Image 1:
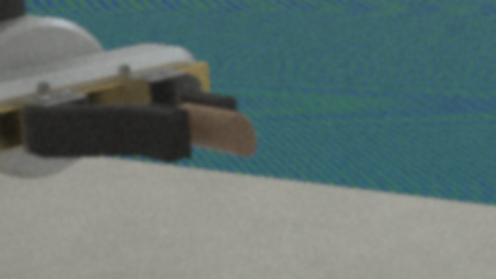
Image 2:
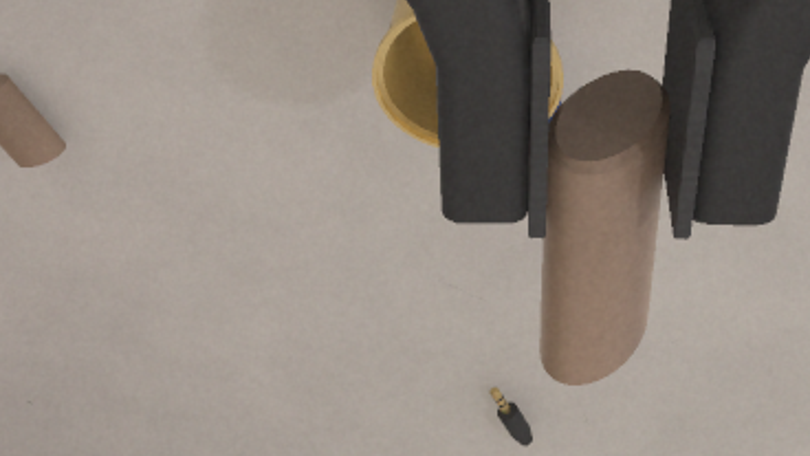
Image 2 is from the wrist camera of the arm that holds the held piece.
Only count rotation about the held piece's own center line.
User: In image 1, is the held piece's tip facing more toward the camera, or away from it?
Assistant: toward
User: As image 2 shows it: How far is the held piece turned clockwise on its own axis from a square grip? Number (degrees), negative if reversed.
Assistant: 27
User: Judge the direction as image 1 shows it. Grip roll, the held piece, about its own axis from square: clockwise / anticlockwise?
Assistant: anticlockwise
